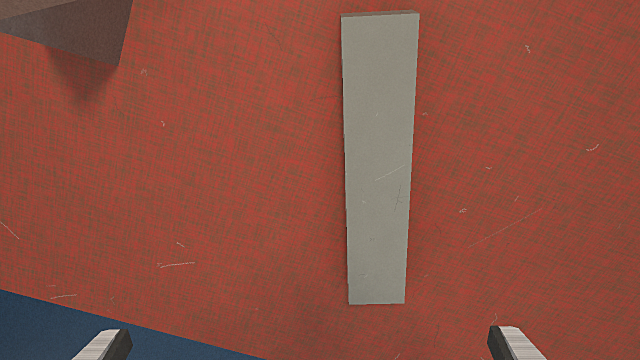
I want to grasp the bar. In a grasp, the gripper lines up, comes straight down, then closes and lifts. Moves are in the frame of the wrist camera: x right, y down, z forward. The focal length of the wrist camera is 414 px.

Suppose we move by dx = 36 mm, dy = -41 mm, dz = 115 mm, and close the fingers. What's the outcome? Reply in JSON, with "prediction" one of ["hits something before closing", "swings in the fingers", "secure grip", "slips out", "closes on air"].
{"prediction": "closes on air"}

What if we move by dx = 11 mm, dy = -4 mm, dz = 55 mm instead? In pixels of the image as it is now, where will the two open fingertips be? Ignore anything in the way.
(213, 278) and (461, 275)

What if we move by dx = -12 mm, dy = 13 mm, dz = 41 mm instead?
(146, 329) and (414, 327)

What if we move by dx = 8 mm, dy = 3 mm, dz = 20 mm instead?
(181, 322) and (488, 320)

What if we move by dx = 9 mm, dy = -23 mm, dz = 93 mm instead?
(229, 227) and (433, 223)

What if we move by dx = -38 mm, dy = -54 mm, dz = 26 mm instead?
(59, 163) and (350, 155)

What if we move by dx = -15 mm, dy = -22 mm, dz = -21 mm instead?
(34, 279) and (462, 273)

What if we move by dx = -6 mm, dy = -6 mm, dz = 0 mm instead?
(112, 317) and (468, 314)

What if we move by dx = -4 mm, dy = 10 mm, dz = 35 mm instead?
(162, 326) and (439, 324)
